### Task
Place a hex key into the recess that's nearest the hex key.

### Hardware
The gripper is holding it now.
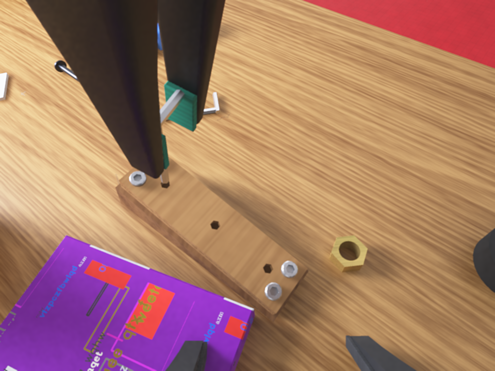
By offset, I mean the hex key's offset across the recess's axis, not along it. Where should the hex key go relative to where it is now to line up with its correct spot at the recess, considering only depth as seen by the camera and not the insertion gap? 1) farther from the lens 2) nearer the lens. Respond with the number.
1
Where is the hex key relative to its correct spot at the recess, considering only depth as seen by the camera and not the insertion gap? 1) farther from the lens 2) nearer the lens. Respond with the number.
2
